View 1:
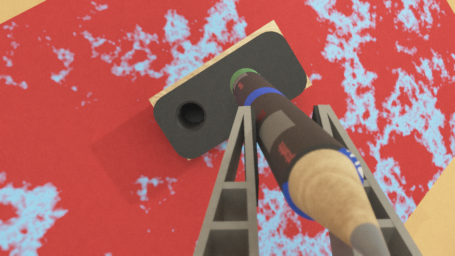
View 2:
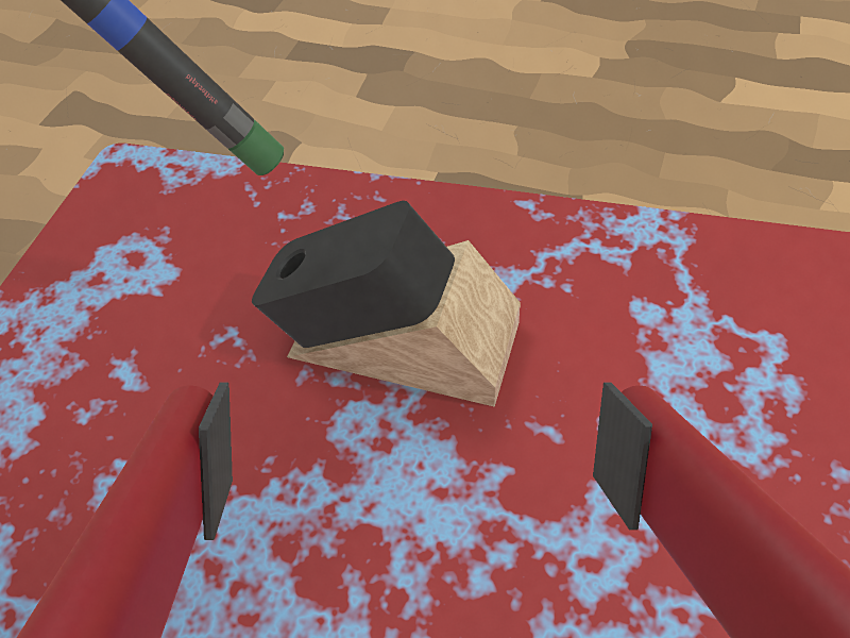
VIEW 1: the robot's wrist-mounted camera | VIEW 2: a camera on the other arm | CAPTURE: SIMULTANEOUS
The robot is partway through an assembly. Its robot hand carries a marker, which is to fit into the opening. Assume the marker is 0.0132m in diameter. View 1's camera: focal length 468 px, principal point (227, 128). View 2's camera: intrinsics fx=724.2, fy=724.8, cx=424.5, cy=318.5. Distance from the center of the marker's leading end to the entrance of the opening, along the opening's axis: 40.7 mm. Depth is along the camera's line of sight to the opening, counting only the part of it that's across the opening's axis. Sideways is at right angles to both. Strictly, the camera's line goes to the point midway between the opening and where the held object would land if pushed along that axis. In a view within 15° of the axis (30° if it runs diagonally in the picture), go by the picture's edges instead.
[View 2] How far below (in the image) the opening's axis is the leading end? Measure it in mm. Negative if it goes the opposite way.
-21.6
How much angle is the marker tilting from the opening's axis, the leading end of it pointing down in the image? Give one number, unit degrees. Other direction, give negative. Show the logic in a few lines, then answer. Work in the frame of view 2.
Leading end at (271, 162)
50 mm back along its center line: (151, 52)
If it were straight, that would be at (156, 43)
The difference has a component of 10.2 px down in the image
At about 3.31 px/mm, that's 10.2 / 3.31 = 3.1 mm
Its back end leans asin(3.1 / 50) = 4° that way, so its leading end points up in the image
Answer: -4
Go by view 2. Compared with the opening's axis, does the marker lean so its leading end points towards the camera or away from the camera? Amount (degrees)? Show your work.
If it were straight, the marker would be seen about 74° from end-on
It's seen about 69° from end-on
Its back end leans 74 - 69 = 5° towards the camera, so its leading end points away from the camera
Answer: away, 5 deg
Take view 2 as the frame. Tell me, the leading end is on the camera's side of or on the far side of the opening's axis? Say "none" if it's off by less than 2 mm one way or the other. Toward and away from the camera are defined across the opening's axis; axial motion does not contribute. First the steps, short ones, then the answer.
Leading end at (271, 162), opening at (290, 263)
Gap along the axis ≈ 40.7 mm
Pushed straight in, it lands at (348, 241)
Its miss has a component of 25.1 px towards the camera
Scale that way ≈ 1.03 px/mm
Offset = 25.1 / 1.03 = 24.4 mm
Answer: camera's side
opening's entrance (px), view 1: (190, 116)
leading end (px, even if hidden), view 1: (245, 83)
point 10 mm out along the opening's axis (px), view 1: (188, 119)
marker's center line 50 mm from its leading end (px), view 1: (262, 105)
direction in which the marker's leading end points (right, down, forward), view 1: [-0.06, -0.22, 0.97]
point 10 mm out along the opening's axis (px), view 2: (273, 247)
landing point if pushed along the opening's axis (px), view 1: (243, 78)
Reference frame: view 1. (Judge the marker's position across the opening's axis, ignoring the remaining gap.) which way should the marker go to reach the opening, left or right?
left
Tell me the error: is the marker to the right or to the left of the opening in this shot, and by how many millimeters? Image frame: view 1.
To the right, 26.6 millimeters
